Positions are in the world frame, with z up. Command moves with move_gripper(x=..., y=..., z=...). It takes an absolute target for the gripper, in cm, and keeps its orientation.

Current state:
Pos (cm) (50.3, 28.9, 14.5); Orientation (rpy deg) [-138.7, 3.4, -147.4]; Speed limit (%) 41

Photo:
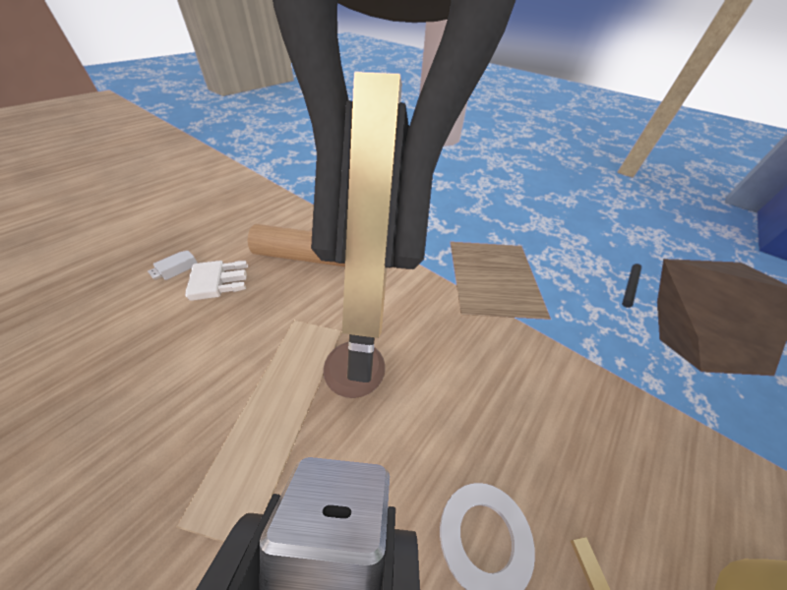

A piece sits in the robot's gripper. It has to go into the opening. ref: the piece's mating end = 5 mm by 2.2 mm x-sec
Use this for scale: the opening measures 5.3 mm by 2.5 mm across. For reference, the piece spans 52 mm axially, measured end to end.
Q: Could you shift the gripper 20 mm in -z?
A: move_gripper(x=50.3, y=28.9, z=12.5)
